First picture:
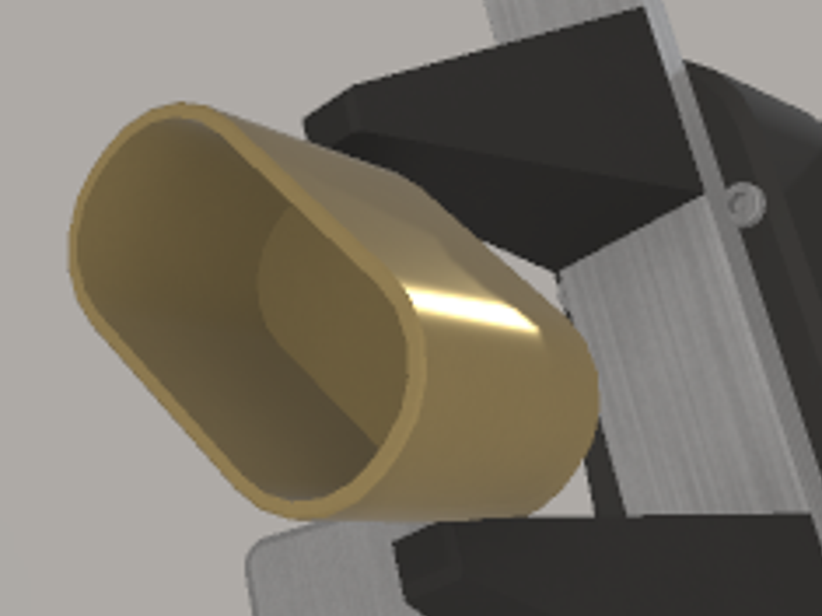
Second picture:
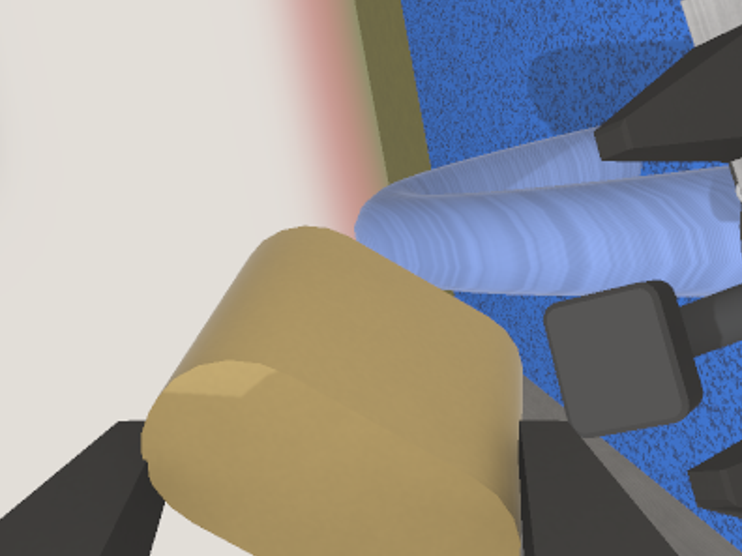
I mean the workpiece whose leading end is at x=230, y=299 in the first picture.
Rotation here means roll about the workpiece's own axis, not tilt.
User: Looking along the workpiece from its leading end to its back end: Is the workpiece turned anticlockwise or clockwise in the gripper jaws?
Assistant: Anticlockwise
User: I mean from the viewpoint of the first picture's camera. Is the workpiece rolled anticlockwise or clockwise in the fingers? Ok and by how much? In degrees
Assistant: Anticlockwise, 31°
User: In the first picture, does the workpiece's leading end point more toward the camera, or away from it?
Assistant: Toward
